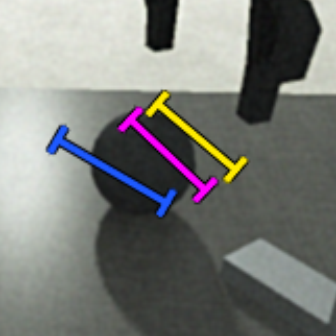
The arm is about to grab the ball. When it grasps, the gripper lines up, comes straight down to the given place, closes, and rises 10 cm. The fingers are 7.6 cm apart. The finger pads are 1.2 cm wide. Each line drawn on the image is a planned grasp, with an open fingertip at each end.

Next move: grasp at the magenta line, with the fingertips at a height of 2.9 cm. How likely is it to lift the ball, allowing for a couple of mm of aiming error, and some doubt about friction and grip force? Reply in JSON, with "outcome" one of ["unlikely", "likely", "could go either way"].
{"outcome": "likely"}
